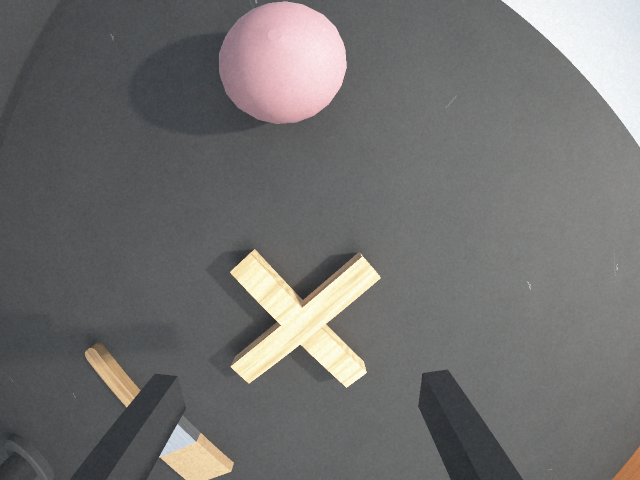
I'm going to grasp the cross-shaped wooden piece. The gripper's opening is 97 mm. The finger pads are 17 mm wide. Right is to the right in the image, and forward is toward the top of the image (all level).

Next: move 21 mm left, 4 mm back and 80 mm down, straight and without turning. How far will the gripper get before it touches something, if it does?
All the way
